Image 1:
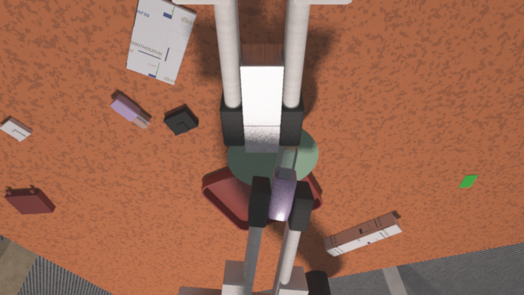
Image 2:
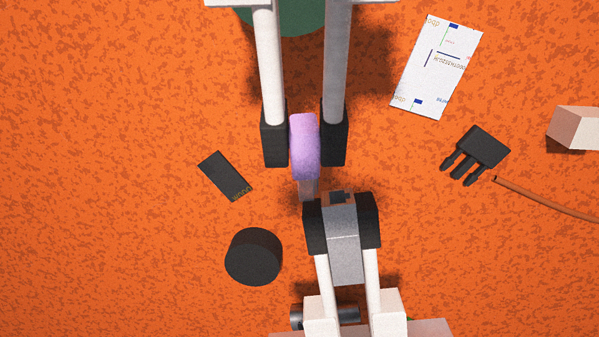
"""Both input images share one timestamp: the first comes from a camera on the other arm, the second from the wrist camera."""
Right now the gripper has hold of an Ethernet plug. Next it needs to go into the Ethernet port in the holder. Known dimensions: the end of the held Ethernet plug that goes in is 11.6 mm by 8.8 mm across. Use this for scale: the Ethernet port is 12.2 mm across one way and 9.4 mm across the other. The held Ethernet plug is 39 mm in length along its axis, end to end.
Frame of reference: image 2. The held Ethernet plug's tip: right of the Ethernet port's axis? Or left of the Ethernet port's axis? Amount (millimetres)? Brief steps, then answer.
Tip at (305, 191), Ethernet port at (337, 197)
Gap along the axis ≈ 4.5 mm
Pushed straight in, it lands at (306, 200)
Its miss has a component of 30.5 px left
Scale that way ≈ 2.22 px/mm
Offset = 30.5 / 2.22 = 13.7 mm
=> 13.7 mm left
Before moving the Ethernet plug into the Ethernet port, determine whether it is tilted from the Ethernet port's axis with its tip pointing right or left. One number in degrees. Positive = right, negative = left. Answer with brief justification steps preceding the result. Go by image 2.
Tip at (305, 191)
30 mm back along its center line: (304, 141)
If it were straight, that would be at (294, 127)
The difference has a component of 8.9 px right
At about 2.5 px/mm, that's 8.9 / 2.5 = 3.6 mm
Its rear end leans asin(3.6 / 30) = 7° that way, so its tip points left
=> -7
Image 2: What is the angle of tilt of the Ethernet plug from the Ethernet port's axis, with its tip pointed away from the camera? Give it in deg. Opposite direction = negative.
24
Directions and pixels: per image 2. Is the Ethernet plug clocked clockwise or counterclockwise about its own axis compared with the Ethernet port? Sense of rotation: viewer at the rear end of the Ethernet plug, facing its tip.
Counterclockwise
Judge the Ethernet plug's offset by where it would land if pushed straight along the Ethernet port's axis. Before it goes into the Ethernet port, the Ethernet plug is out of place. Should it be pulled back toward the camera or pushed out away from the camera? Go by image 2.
Pulled back
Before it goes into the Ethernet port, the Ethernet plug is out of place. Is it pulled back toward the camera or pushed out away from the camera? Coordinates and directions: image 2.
Pushed out
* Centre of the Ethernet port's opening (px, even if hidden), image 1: (261, 140)
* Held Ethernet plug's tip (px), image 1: (290, 145)
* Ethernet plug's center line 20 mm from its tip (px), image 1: (283, 182)
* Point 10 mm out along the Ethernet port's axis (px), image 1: (261, 154)
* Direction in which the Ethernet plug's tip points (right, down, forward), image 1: [0.14, -0.91, -0.39]
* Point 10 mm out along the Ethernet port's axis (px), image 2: (334, 177)
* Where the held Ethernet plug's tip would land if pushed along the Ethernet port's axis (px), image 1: (291, 139)
